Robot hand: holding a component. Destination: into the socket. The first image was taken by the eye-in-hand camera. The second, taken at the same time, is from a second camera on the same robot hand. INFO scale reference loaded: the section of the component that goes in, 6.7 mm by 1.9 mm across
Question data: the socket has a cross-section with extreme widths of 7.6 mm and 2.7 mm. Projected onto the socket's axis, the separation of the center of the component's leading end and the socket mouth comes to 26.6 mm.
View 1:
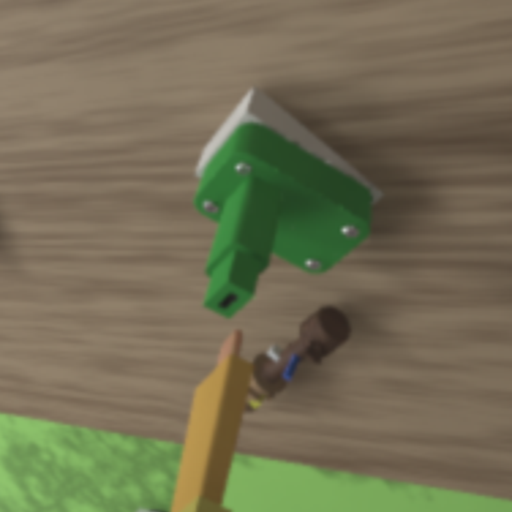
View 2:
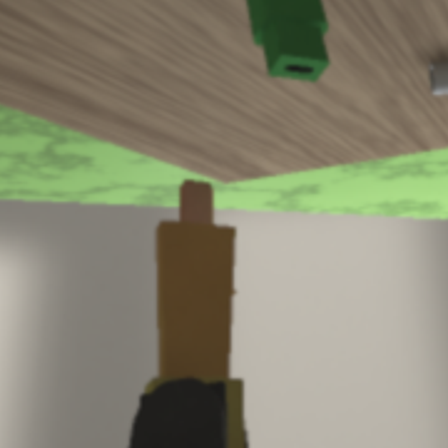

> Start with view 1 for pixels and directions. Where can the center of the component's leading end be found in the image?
(233, 337)
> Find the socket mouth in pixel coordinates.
(228, 301)
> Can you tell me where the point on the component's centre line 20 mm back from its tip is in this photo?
(212, 431)
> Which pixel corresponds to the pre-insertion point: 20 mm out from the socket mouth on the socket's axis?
(209, 373)
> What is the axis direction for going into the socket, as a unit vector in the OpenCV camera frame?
[0.17, -0.61, 0.77]
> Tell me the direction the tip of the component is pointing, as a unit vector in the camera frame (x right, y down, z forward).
[0.14, -0.55, 0.83]
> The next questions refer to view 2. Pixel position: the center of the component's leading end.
(196, 182)
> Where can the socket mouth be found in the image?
(299, 69)
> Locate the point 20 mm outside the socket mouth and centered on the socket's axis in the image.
(316, 144)
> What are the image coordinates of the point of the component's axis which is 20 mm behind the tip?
(195, 285)
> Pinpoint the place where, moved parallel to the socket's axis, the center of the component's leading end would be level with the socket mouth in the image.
(187, 73)
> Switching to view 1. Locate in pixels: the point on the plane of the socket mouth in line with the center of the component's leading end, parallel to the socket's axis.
(257, 235)
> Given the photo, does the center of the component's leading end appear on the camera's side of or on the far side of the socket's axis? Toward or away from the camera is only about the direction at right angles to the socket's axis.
Camera's side
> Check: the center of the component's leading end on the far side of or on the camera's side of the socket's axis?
Camera's side
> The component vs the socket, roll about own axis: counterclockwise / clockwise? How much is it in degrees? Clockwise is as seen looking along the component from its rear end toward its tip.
2° counterclockwise
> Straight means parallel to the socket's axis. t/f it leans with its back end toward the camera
true
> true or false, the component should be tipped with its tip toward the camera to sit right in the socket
true
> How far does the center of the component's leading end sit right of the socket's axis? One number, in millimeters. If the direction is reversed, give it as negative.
3
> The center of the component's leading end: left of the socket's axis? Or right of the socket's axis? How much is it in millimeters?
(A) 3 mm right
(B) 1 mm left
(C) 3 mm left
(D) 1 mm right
A
